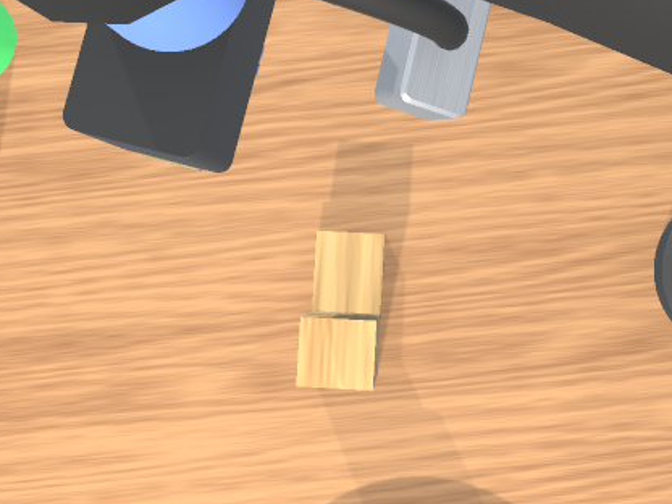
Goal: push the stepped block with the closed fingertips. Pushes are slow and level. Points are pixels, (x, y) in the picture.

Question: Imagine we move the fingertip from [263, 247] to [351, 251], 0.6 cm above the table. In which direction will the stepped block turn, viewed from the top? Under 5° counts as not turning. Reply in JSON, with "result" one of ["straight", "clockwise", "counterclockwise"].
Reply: {"result": "clockwise"}

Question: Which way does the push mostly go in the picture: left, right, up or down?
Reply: right
